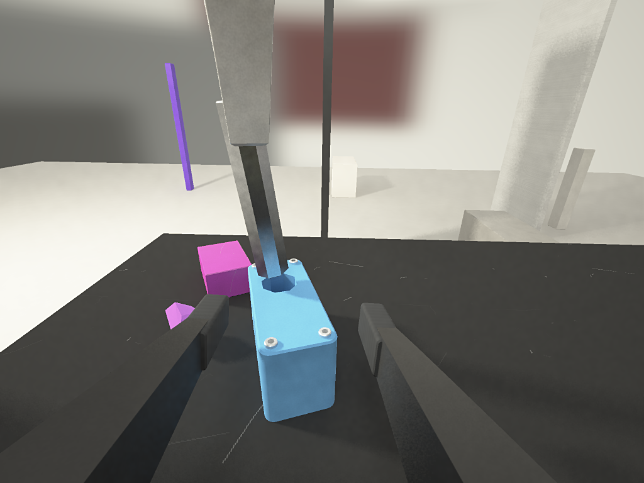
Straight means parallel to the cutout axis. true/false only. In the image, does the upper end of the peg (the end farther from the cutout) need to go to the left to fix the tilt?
false

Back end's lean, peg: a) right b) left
b

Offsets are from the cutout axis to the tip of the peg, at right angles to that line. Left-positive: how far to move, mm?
-3.4 mm

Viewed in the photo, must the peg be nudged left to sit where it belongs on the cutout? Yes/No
No

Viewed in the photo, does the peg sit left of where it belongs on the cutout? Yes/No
Yes

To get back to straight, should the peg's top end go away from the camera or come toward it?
Away

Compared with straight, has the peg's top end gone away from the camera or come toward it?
Toward
